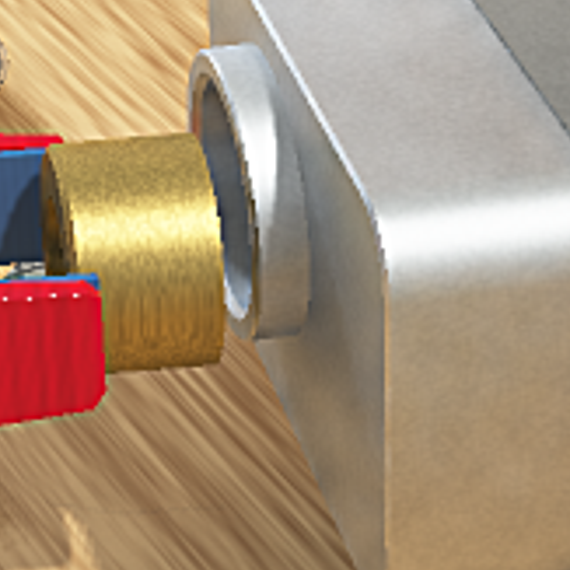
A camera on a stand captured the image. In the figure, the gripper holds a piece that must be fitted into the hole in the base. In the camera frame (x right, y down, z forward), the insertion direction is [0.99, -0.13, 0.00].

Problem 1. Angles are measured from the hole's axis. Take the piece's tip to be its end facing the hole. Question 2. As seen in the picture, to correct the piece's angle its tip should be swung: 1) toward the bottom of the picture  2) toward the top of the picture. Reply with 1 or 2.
2
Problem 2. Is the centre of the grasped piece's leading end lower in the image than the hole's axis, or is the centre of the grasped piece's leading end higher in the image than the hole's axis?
lower
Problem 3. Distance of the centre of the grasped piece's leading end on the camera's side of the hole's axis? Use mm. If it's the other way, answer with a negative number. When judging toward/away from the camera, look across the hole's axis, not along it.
7.7
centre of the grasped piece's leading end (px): (201, 248)
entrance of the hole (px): (220, 195)
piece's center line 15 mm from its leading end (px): (73, 258)
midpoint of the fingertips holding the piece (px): (89, 266)
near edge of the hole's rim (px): (243, 191)
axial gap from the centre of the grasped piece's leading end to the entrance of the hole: 4.6 mm
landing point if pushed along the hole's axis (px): (240, 243)
